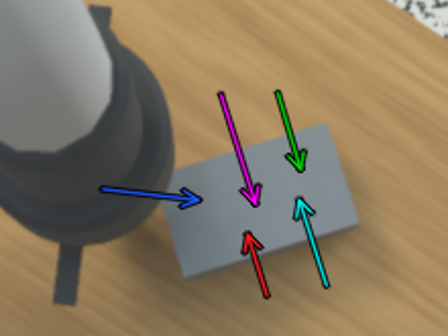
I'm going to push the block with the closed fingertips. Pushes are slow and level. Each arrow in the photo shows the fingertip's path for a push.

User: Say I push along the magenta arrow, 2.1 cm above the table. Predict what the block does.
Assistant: It slides along with almost no turn.
